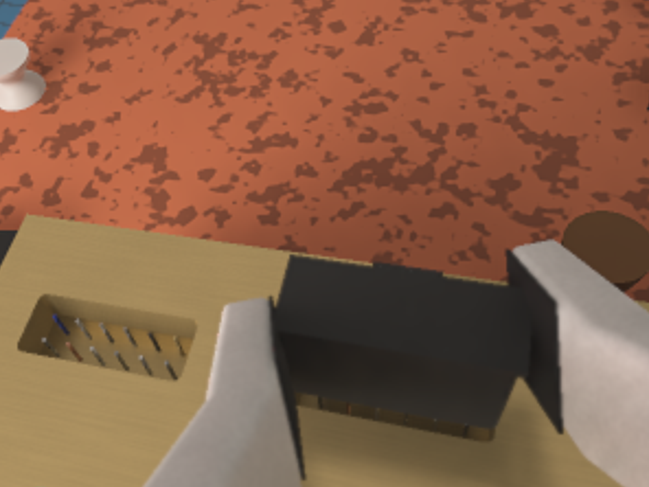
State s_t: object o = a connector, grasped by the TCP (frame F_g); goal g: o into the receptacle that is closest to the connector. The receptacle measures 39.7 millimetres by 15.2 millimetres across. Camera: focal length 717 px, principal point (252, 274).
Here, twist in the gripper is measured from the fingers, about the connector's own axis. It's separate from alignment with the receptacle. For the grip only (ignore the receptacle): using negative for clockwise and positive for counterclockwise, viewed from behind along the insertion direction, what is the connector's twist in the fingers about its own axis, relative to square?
-22°

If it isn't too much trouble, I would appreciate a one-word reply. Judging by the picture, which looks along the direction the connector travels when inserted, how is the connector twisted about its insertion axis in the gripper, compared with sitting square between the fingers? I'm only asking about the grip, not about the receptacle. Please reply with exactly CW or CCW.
CW

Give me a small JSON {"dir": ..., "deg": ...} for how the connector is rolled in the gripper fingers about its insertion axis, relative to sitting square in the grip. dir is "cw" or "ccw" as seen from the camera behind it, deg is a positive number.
{"dir": "cw", "deg": 22}
